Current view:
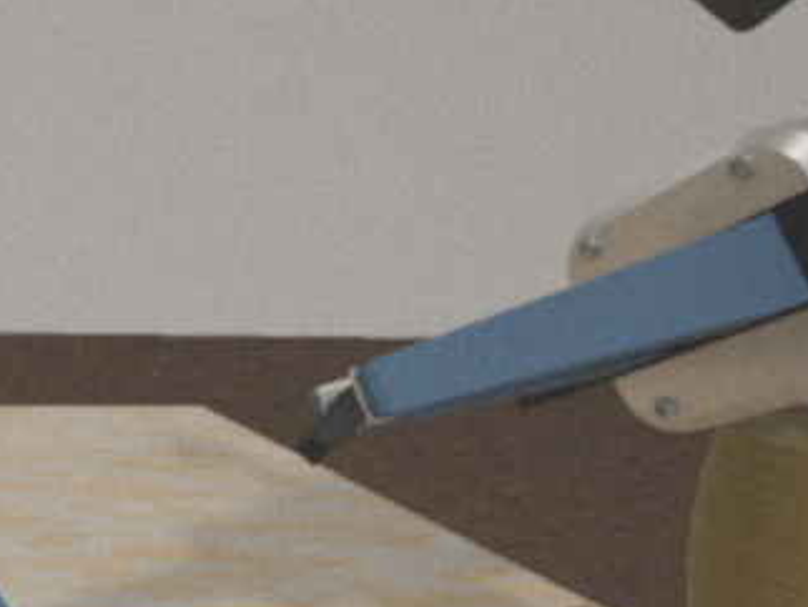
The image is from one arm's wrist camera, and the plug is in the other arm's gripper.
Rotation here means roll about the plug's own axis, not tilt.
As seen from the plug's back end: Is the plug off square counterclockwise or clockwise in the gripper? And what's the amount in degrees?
18° clockwise
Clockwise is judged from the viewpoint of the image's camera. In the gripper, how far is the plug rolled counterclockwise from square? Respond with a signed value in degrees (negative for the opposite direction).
18
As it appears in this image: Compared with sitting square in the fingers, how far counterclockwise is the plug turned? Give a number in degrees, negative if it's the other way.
18
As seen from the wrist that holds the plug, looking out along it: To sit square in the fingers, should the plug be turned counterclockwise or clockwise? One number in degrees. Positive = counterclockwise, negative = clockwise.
18
